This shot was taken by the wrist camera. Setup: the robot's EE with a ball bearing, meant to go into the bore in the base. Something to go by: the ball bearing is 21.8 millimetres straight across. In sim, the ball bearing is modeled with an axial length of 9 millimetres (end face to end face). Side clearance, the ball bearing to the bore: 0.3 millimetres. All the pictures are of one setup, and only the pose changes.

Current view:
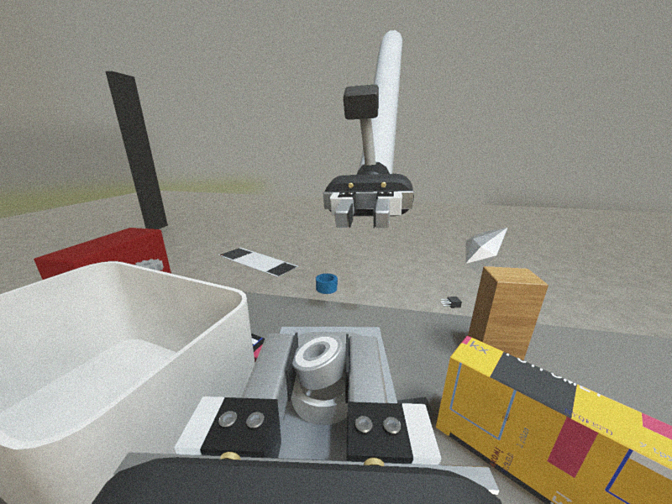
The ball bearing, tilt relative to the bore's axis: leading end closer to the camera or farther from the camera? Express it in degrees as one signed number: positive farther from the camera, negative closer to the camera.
-6
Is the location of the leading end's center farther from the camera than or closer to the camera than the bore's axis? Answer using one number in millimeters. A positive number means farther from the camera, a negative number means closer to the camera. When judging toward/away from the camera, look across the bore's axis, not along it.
-3
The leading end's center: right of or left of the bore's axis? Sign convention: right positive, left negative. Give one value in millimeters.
0
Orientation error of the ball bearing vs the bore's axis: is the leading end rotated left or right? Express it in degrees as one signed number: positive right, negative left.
19
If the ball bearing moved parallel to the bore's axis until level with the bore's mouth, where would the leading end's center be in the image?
(323, 382)

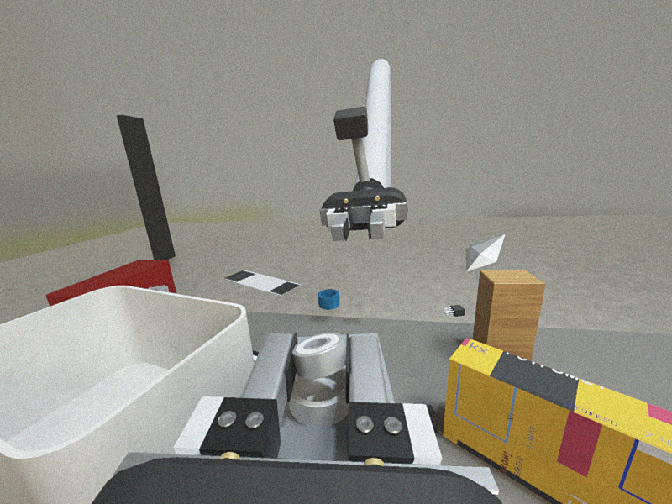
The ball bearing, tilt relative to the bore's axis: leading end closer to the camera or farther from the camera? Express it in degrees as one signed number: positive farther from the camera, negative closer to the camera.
-15
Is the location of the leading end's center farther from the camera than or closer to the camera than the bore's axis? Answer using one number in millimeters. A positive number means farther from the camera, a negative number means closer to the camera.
-5
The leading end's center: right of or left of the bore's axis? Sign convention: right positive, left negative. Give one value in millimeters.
2
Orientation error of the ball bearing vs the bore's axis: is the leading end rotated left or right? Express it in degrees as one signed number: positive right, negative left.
9
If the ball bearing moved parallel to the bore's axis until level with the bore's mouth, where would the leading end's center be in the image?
(324, 387)

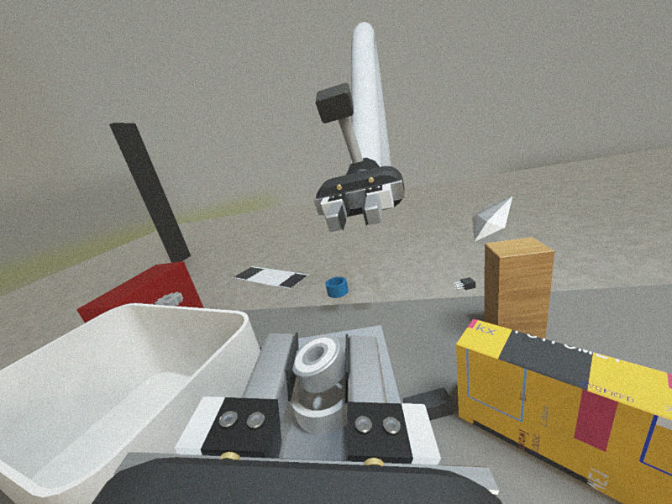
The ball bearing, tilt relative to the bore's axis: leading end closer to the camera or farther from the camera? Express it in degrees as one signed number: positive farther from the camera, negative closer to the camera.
-3
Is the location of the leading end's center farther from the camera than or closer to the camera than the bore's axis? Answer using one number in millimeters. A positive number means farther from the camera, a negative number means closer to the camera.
-3
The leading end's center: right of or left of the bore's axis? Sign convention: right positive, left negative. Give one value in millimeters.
3
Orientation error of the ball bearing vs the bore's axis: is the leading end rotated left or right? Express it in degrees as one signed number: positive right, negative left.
12
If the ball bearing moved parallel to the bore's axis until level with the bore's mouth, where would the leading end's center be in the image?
(329, 388)

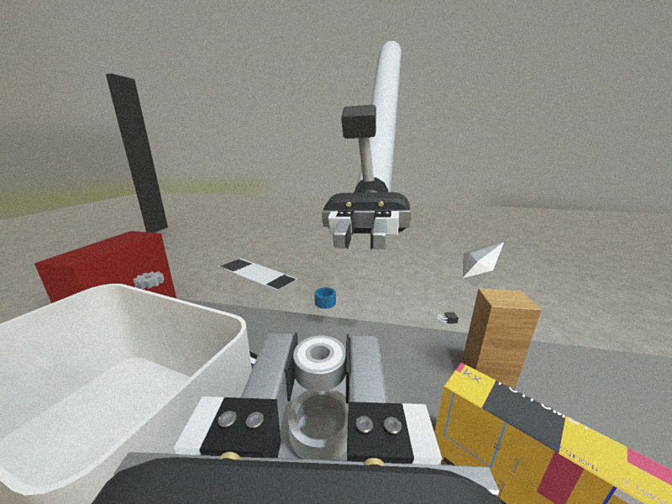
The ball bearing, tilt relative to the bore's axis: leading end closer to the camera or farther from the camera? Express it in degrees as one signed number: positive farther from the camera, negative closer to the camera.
0
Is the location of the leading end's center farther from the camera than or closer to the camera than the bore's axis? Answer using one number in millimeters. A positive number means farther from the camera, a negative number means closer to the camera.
0
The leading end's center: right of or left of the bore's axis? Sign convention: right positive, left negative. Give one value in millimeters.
0
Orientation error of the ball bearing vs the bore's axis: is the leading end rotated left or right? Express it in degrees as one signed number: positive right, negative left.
0
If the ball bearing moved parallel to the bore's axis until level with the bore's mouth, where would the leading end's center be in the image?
(320, 413)

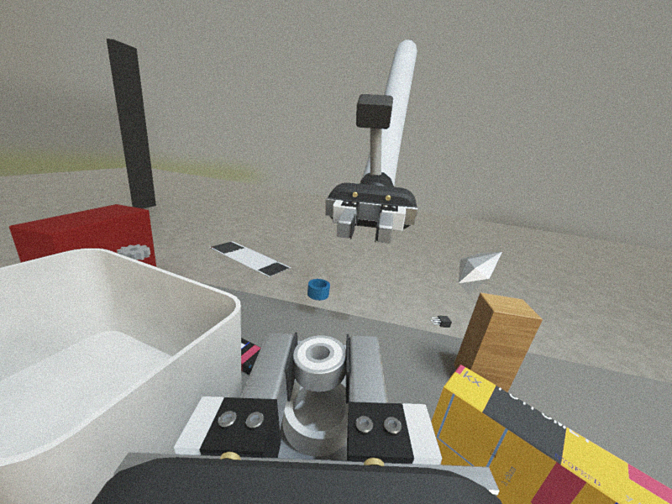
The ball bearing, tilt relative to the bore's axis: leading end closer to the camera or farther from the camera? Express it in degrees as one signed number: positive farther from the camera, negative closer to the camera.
0
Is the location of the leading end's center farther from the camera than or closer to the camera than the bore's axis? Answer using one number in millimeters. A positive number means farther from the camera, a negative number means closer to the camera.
5
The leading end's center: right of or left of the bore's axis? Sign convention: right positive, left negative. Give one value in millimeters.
-2
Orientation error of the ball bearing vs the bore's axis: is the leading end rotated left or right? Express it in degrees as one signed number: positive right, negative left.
7
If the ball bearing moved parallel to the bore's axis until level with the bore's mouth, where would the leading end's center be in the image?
(317, 392)

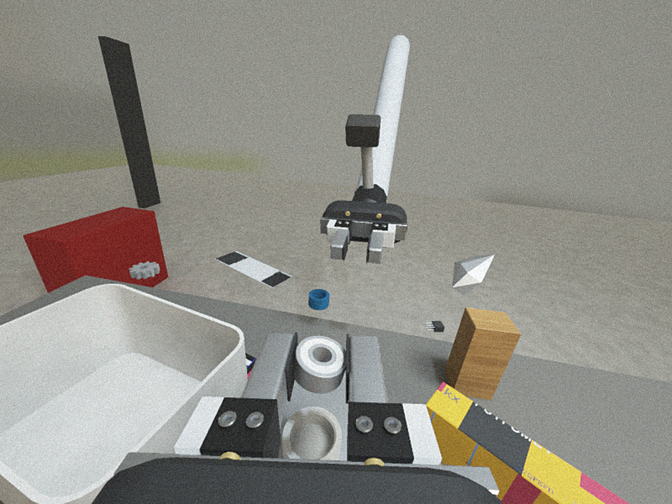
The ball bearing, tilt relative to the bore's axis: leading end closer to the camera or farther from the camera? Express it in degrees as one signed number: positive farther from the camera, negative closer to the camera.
0
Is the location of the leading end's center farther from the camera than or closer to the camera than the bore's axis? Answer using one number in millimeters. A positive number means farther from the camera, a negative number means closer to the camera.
-2
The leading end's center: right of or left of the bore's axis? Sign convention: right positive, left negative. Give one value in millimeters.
1
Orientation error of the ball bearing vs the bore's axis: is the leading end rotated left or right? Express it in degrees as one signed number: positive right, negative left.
-9
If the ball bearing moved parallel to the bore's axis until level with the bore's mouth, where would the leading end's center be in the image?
(313, 438)

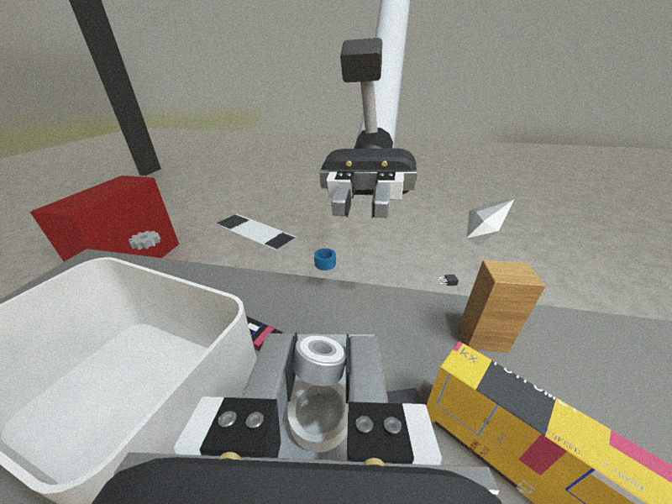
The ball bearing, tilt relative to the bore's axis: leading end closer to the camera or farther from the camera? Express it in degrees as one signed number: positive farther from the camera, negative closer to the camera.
-20
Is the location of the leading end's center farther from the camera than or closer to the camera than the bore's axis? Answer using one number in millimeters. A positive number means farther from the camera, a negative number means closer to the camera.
2
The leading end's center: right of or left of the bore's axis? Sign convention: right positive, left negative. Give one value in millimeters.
0
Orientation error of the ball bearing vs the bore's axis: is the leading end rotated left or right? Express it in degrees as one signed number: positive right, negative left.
-15
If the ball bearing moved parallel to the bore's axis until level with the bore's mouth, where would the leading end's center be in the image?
(319, 402)

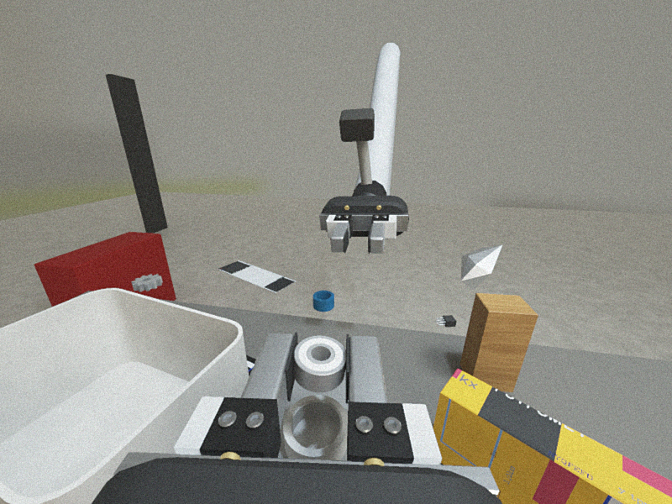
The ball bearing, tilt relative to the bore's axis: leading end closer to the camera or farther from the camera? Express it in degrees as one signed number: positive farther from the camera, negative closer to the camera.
2
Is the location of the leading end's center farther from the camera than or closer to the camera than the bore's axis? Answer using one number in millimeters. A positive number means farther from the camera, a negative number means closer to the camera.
1
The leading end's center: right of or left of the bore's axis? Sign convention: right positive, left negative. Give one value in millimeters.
2
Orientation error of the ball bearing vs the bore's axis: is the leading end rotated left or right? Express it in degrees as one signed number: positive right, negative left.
-5
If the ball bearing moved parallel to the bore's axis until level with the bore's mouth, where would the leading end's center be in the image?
(320, 419)
